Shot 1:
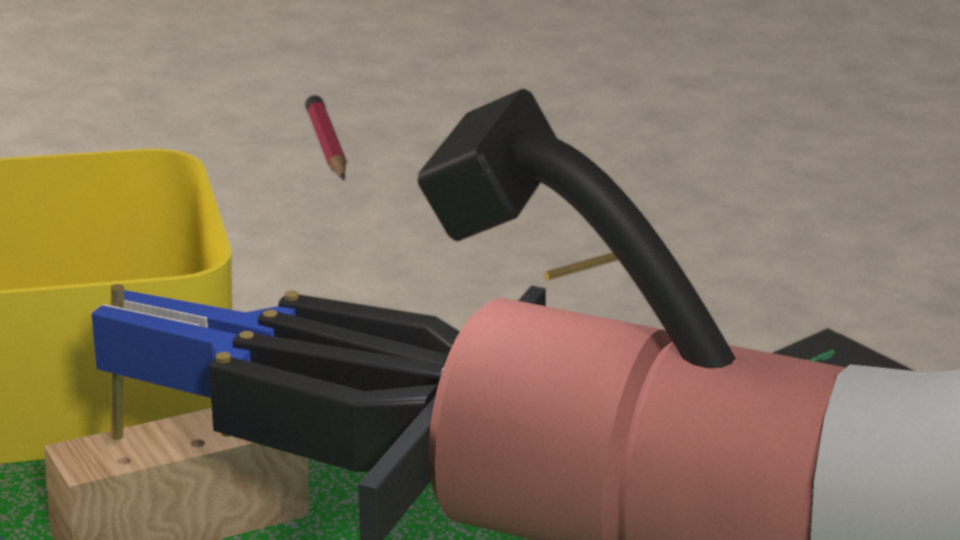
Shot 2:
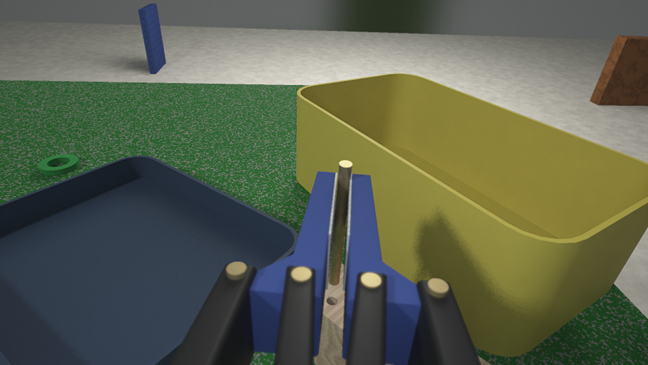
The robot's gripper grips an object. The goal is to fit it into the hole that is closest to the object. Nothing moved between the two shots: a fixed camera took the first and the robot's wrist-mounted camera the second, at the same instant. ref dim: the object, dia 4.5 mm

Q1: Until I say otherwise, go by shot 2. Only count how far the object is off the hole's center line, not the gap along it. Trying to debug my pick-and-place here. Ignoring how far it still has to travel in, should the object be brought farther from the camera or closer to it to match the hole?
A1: Closer
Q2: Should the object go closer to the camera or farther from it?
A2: Closer
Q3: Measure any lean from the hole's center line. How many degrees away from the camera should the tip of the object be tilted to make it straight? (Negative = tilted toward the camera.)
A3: -3°
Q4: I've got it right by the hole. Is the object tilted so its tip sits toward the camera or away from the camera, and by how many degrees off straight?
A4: Tip away from the camera, 3°
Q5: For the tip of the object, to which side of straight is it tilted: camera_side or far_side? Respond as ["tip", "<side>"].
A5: ["tip", "far_side"]
